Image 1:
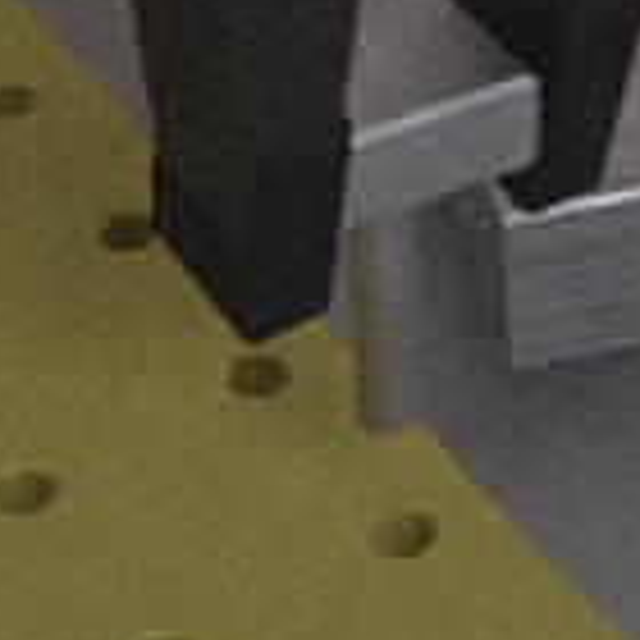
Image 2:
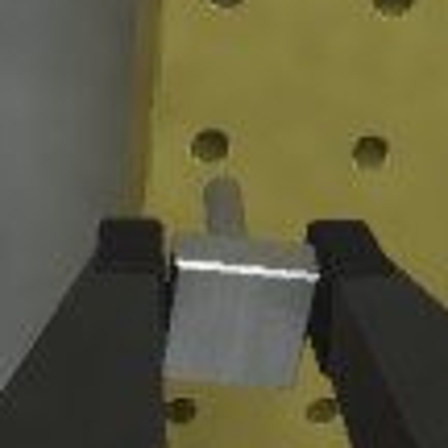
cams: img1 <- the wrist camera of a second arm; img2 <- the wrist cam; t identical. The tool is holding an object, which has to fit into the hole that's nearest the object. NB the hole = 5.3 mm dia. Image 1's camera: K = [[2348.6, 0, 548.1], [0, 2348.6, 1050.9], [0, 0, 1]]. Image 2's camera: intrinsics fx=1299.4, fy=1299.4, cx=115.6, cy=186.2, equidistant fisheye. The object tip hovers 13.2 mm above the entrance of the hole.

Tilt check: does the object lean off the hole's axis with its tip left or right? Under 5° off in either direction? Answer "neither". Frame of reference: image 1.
neither

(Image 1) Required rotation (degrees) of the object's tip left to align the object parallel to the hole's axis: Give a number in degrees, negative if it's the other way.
-4

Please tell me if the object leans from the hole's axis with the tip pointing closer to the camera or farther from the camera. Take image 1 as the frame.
Closer

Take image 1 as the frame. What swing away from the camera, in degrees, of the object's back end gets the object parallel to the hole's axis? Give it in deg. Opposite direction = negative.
-3

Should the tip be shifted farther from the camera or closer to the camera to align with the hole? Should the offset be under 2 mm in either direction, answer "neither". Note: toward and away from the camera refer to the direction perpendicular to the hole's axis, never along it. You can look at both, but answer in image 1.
neither
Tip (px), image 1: (388, 414)
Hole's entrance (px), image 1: (401, 531)
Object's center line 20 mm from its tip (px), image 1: (381, 198)
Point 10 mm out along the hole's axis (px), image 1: (391, 445)
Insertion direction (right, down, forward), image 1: [0.03, 0.52, 0.86]
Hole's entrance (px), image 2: (210, 148)
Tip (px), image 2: (222, 192)
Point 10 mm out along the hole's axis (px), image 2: (219, 181)
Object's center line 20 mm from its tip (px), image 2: (231, 273)
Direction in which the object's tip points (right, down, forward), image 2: [0.02, -0.48, 0.88]
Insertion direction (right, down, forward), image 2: [-0.06, -0.47, 0.88]
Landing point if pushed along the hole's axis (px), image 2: (210, 148)
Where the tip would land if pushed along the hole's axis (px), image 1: (401, 531)
